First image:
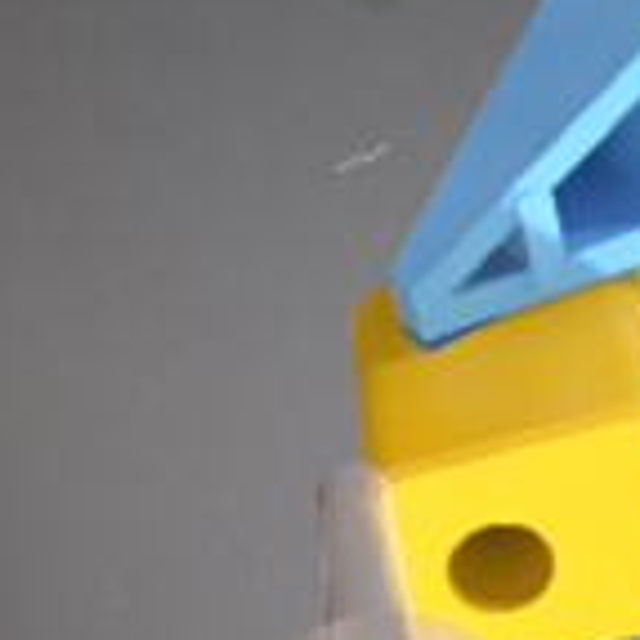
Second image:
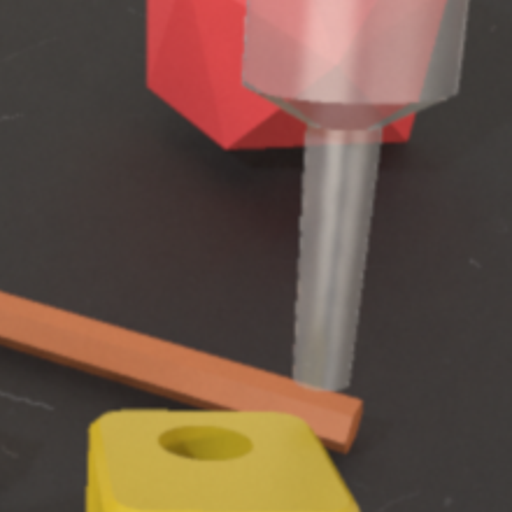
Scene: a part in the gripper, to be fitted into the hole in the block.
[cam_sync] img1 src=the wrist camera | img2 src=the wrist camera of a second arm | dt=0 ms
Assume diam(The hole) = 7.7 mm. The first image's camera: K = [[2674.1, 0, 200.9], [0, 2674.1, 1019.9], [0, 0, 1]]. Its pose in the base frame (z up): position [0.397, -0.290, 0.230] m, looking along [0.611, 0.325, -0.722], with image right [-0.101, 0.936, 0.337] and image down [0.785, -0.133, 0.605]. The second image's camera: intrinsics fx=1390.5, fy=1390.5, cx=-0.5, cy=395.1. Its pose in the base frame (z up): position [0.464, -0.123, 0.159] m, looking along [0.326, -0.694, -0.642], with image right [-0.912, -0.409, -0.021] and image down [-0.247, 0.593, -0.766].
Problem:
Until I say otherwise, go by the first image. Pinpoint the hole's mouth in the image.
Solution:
[500, 569]

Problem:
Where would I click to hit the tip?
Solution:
[352, 492]

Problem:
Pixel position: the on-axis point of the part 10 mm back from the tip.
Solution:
[364, 579]

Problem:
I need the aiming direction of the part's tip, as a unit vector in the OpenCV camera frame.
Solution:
[-0.03, -0.70, 0.71]

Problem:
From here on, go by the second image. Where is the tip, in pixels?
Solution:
[320, 381]

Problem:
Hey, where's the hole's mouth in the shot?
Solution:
[205, 442]

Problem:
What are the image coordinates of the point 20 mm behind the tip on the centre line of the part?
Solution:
[342, 148]

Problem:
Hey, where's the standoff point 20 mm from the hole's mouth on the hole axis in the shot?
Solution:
[220, 198]

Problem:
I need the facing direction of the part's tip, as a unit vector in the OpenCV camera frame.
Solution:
[0.00, 0.93, 0.37]

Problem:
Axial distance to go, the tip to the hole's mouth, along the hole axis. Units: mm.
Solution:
3 mm

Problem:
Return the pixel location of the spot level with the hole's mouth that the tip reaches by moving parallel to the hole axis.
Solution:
[318, 409]

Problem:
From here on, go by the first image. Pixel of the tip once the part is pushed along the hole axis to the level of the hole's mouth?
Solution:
[351, 470]

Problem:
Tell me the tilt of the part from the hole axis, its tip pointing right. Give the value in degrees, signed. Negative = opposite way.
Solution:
-1

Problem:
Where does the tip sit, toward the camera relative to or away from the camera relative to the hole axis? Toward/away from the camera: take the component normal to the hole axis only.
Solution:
toward

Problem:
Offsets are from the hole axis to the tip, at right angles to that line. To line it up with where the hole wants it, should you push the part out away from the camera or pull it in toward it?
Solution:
Push out
